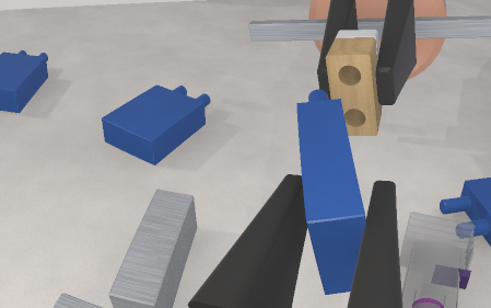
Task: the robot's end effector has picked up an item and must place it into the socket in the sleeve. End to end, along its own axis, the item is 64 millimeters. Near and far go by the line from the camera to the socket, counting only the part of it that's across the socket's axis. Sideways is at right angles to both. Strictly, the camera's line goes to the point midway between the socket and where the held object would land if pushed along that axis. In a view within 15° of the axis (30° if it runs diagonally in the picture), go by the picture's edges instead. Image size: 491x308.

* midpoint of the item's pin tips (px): (320, 116)
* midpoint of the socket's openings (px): (352, 97)
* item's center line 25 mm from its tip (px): (326, 162)
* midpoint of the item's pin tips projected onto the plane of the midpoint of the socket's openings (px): (321, 113)
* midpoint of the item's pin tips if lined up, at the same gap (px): (351, 100)
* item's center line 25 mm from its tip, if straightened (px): (304, 156)
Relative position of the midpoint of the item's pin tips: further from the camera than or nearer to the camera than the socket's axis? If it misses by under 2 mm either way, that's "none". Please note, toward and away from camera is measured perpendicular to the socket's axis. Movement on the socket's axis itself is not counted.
further
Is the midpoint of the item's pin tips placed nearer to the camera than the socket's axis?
no
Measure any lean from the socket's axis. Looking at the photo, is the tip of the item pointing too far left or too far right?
It's pointing too far left.
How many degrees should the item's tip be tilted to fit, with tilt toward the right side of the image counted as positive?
18°
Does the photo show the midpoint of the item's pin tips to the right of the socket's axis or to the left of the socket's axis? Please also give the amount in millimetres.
left, 8.6 mm
